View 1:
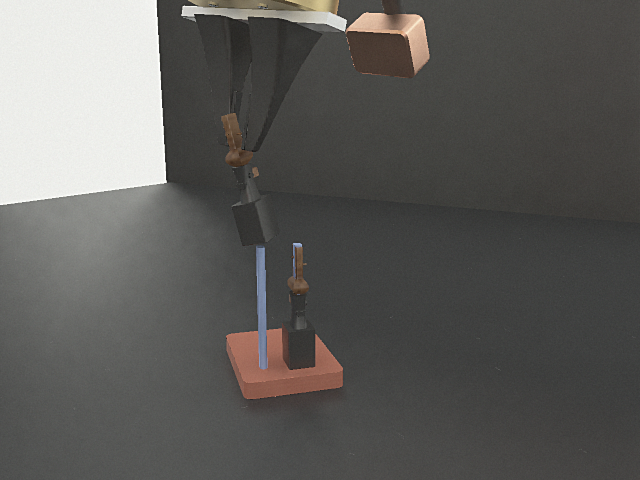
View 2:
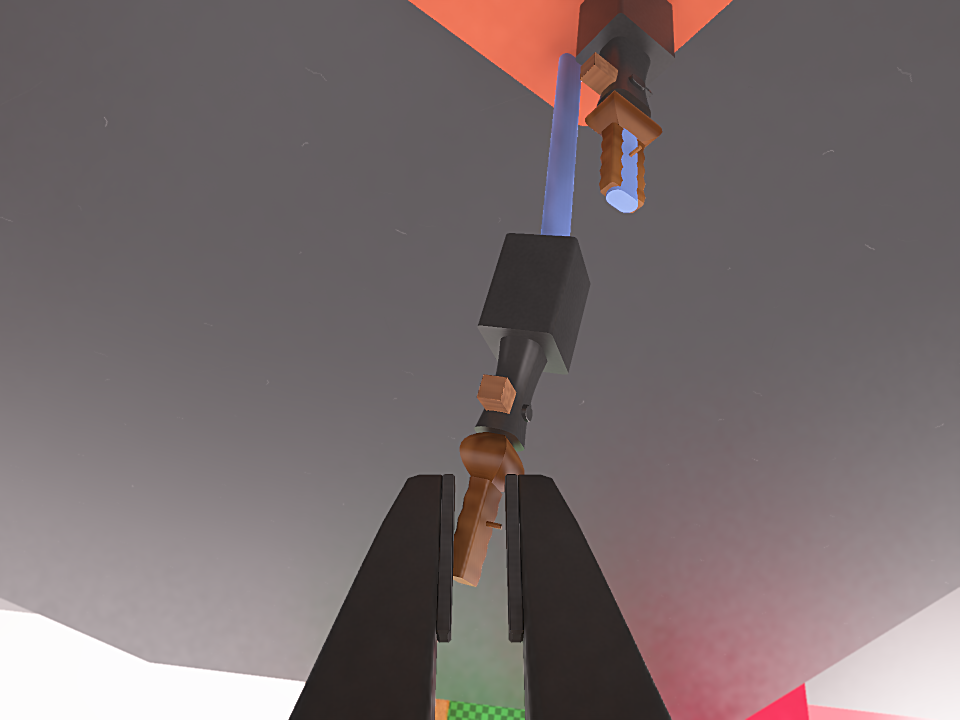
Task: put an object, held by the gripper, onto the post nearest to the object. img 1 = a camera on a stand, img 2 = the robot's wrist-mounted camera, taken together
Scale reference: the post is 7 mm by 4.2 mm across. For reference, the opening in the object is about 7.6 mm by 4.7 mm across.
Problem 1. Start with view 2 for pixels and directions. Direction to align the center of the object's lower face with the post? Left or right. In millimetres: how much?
0.8 mm right
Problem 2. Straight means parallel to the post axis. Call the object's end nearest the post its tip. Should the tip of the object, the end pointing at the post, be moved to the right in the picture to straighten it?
No
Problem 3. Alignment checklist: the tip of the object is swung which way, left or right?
right
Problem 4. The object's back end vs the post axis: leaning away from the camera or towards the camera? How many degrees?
10° away
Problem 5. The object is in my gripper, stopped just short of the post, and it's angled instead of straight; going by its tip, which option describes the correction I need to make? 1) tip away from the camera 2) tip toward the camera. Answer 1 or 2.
1
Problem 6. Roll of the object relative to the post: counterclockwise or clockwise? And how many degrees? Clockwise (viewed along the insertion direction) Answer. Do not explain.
39° clockwise
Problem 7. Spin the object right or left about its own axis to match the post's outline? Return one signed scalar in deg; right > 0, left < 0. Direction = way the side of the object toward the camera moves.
-39
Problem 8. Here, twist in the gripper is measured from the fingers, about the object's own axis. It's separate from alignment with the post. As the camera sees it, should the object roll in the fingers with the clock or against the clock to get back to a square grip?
with the clock
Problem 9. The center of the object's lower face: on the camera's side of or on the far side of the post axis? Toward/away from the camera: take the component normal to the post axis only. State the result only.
camera's side
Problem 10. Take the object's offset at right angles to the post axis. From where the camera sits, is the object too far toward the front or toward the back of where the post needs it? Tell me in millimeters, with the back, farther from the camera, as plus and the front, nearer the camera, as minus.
-1.9 mm
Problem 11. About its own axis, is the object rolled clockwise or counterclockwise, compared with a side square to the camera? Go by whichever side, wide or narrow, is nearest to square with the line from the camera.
counterclockwise
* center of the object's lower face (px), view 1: [261, 239]
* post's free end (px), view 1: [260, 246]
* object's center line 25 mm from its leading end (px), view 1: [249, 194]
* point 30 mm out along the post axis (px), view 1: [258, 191]
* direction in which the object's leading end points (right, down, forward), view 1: [0.23, 0.94, 0.24]
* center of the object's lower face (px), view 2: [549, 259]
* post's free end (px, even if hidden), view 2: [553, 253]
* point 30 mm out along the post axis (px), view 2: [543, 368]
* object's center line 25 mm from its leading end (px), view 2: [520, 363]
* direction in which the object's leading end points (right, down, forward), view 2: [0.27, -0.89, 0.38]
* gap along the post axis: 3.6 mm
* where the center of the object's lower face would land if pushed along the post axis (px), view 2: [550, 246]
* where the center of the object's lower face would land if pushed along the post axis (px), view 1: [261, 245]
